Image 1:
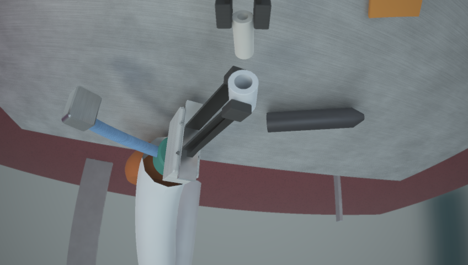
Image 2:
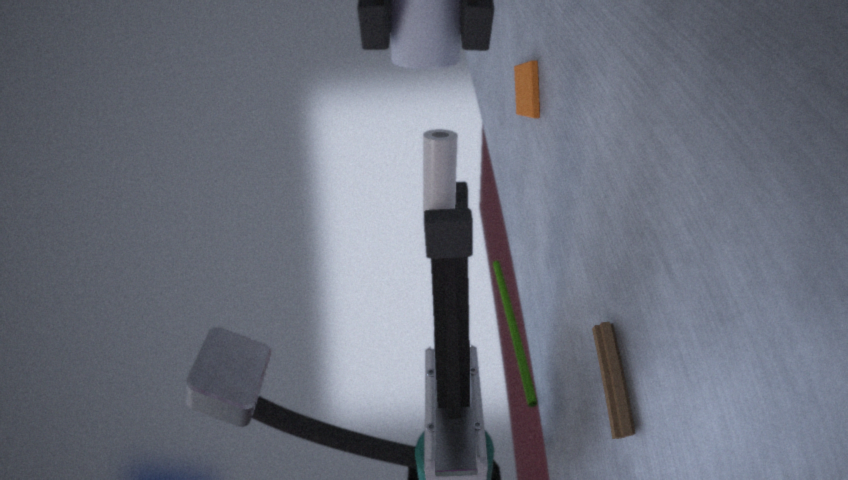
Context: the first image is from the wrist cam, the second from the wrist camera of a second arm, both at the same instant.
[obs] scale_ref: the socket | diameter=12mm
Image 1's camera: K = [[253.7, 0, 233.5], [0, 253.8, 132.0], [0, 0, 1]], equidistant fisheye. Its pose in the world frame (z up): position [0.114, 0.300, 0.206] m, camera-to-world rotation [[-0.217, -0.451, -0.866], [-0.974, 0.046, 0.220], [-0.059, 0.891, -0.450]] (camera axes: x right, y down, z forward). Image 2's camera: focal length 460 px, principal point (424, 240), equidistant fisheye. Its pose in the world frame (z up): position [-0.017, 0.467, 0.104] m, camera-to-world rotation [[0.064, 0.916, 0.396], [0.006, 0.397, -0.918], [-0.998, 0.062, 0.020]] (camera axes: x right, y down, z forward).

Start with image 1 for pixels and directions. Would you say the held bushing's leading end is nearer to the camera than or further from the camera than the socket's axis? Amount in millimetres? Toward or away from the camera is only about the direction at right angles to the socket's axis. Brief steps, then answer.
Image 1: leading end at (244, 52), socket at (243, 81)
Image 2: leading end at (440, 134), socket at (425, 61)
Let g be the gap along the axis, d the offset away from image 1's camera, and s the offset to the right in image 1
s ≈ 0.1 mm
In image 1 it looks 17.5 mm out along the axis: 0.57 g + 0.82 d = 17.5
In image 2 it looks 23.3 mm out along the axis: 0.97 g - 0.22 s = 23.3
Solving: g = 24.0 mm, d = 4.6 mm
So: 4.6 mm further
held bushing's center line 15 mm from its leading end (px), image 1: (243, 34)
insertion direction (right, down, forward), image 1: [0.02, 0.40, 0.92]
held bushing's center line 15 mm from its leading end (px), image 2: (439, 177)
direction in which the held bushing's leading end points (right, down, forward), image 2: [0.00, -0.84, -0.54]
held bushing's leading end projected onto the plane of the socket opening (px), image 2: (441, 61)
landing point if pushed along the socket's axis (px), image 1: (243, 75)
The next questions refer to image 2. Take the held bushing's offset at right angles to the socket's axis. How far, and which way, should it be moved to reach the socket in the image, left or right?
4.7 mm left
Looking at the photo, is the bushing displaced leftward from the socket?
No
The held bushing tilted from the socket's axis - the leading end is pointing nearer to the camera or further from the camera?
further
